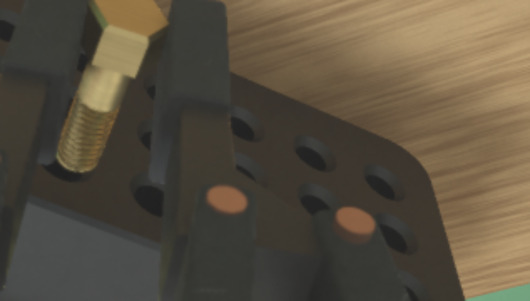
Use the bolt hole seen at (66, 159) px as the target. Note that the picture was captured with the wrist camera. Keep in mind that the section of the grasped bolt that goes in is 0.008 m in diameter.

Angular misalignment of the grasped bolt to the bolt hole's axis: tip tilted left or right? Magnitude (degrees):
right, 6.0°
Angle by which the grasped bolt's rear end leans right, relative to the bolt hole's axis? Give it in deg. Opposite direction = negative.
-6.0
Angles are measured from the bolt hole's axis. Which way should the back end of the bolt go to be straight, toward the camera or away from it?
Away from the camera, by 4.1°.
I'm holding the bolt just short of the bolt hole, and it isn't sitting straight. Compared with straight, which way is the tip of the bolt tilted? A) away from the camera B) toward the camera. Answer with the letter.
A
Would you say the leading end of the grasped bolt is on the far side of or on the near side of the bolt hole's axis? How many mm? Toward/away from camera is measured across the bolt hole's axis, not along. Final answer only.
near side, 8.3 mm
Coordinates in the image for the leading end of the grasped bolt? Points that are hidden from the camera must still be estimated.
[76, 157]
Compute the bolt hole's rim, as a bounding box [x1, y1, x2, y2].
[45, 143, 86, 175]
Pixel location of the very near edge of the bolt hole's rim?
[59, 171]
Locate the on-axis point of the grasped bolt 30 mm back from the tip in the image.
[125, 27]
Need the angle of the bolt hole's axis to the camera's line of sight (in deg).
50.8°
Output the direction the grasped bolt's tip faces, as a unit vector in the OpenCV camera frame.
[-0.34, 0.76, 0.55]
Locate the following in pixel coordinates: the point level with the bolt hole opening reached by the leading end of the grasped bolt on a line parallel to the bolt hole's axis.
[59, 188]
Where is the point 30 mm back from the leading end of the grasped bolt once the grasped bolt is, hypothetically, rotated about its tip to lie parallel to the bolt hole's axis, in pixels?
[146, 30]
